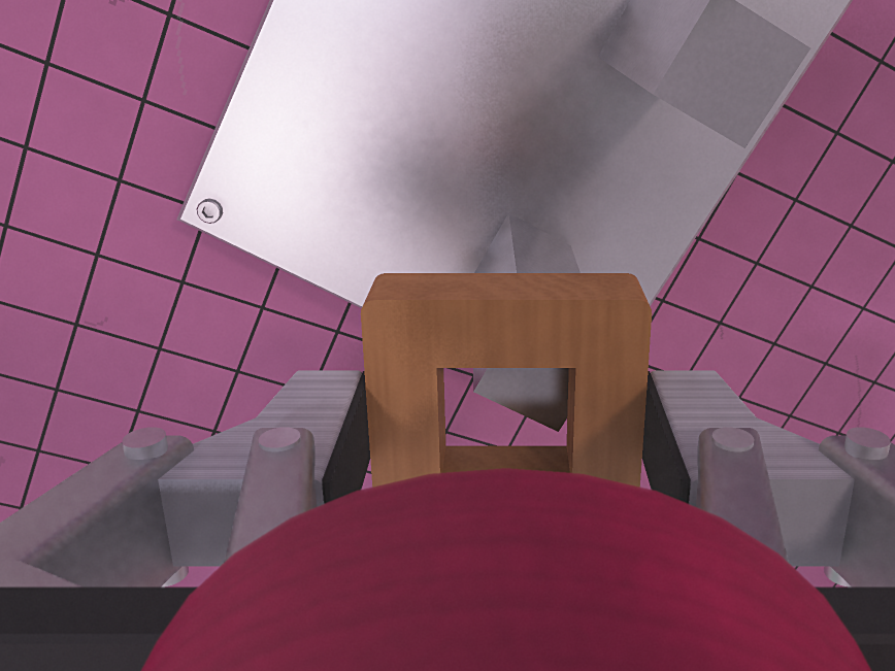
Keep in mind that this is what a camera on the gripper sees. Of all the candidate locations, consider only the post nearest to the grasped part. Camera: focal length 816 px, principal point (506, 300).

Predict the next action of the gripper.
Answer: Twist the grasped part 29 degrees clockwise, as seen from its back end. Shift the grasped part 5.5 mm right and 1.8 mm closer to the camera. Then slide it straight on.
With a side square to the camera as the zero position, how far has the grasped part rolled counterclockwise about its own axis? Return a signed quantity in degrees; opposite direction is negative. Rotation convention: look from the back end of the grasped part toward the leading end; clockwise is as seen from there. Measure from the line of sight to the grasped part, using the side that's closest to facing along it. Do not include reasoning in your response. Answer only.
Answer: 0
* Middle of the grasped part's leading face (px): (506, 391)
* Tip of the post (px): (540, 373)
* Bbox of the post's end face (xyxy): [473, 311, 608, 432]
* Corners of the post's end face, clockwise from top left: (521, 311), (608, 355), (558, 432), (473, 391)
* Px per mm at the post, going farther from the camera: 5.9
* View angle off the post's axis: 27 degrees
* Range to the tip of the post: 12.4 cm
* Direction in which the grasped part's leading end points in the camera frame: [0.00, -0.36, 0.93]
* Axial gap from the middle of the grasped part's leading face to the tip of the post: 1.1 mm
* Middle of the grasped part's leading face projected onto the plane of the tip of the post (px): (506, 388)
